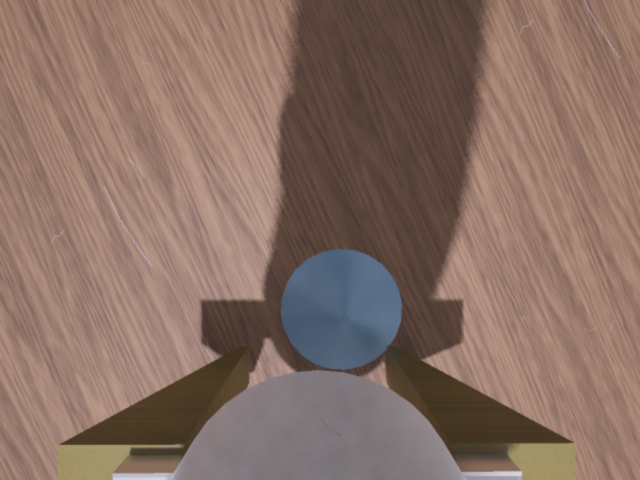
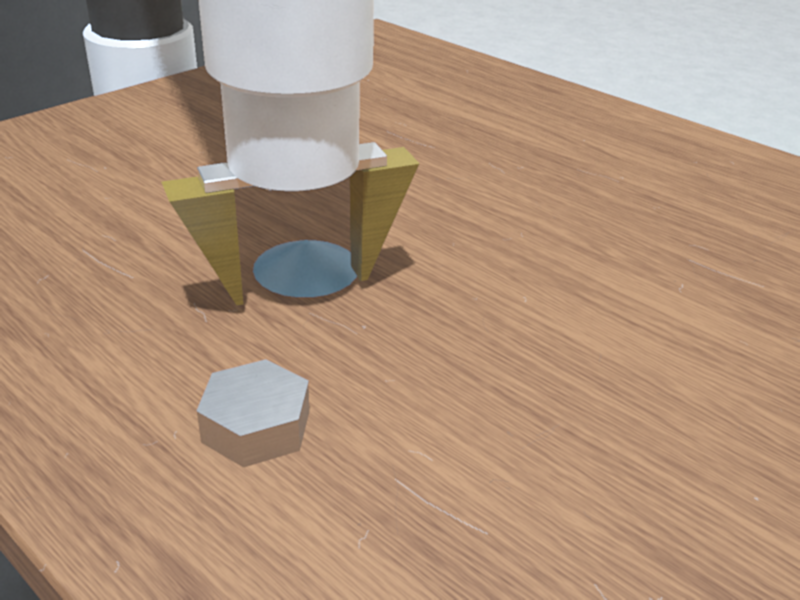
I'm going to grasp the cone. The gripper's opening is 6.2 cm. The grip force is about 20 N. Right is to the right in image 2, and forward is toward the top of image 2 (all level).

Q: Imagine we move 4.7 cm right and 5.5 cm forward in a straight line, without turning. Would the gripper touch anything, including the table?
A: Yes.
